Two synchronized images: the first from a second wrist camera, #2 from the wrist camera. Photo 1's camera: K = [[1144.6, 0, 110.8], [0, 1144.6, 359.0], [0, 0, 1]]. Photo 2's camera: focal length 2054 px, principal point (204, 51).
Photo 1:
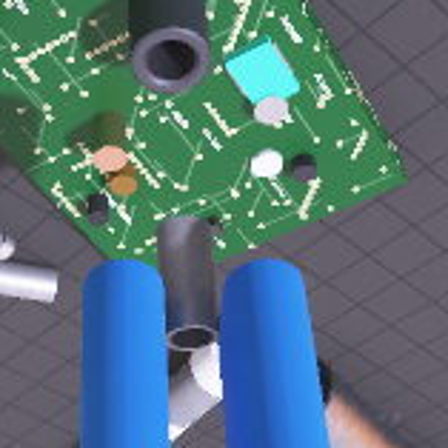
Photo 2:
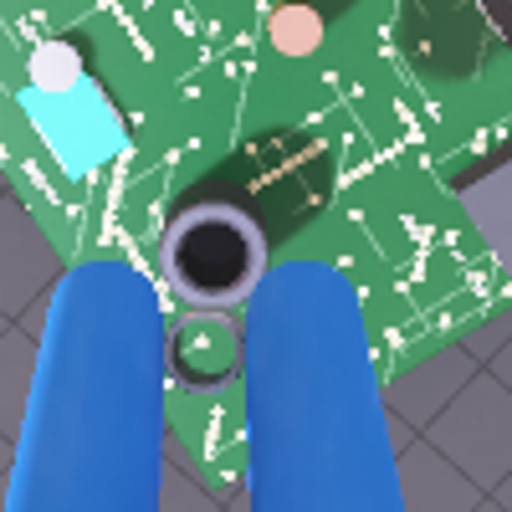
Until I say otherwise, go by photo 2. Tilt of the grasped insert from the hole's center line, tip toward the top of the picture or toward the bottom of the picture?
Down
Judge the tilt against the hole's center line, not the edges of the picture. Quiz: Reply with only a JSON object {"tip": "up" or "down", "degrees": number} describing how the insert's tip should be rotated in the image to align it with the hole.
{"tip": "up", "degrees": 11}
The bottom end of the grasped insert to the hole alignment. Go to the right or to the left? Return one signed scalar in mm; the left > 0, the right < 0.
0.1
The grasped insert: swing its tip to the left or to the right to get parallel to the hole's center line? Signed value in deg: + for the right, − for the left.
-2
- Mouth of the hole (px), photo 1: (171, 63)
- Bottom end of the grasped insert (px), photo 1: (183, 230)
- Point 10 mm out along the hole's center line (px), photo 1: (174, 111)
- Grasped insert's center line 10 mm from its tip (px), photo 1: (189, 303)
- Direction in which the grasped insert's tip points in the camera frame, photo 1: [-0.04, -0.90, 0.43]
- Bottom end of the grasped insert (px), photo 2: (210, 342)
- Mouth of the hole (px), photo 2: (213, 257)
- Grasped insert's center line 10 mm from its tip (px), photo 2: (206, 349)
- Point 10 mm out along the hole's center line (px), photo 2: (212, 278)
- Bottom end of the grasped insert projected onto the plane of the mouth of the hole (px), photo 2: (214, 262)
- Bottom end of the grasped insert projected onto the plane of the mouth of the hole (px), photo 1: (170, 59)
